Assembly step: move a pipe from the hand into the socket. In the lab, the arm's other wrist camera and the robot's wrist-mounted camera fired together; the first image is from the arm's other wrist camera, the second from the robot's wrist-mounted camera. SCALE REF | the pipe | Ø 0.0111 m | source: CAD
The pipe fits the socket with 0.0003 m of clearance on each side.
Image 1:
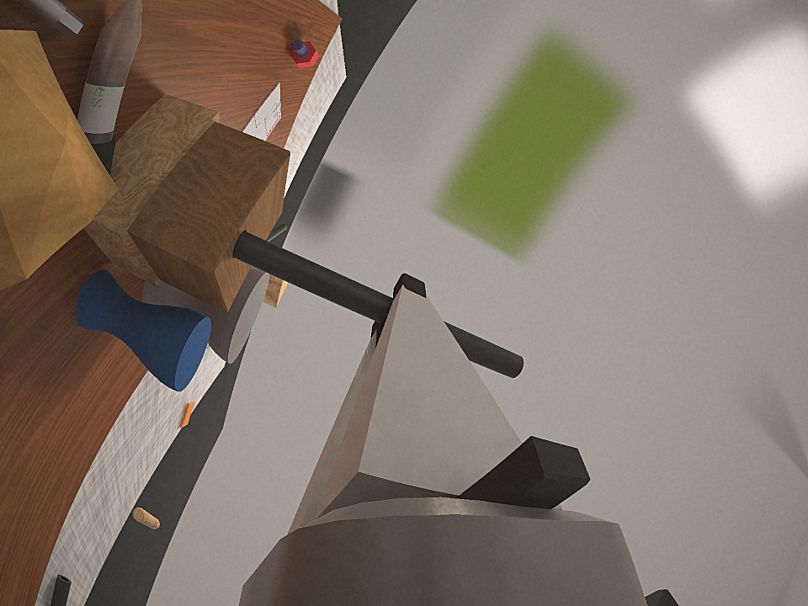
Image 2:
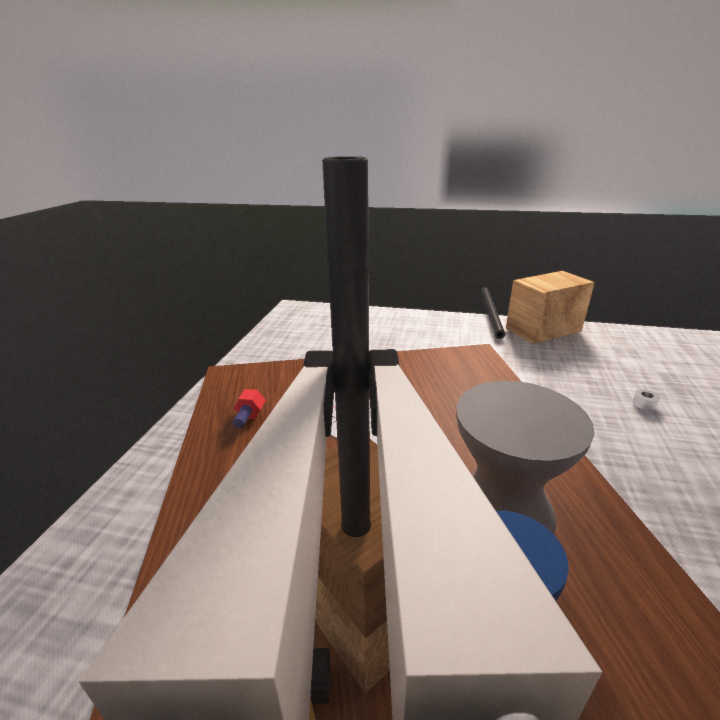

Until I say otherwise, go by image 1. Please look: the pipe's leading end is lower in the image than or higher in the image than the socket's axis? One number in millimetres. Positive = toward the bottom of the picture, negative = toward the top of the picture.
0
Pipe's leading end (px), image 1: (239,244)
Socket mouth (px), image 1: (239,244)
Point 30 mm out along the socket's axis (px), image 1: (308,275)
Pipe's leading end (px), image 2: (356,524)
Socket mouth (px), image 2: (356,524)
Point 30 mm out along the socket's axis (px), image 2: (354,467)
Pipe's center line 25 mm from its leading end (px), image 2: (354,477)
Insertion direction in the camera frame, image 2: [0.02, 0.87, 0.49]
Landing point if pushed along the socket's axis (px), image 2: (356,524)
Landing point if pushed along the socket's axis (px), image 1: (239,244)
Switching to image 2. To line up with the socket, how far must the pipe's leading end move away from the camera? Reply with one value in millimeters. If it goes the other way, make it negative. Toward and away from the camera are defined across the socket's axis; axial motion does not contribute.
0
